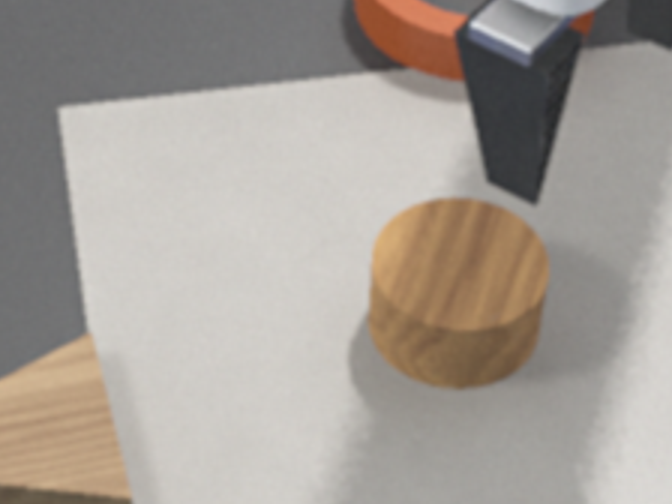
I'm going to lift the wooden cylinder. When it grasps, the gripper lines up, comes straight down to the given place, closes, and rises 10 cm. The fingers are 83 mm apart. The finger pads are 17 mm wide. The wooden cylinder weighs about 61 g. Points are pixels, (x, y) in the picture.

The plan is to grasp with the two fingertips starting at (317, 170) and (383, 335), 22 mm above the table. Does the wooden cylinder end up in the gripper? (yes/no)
no
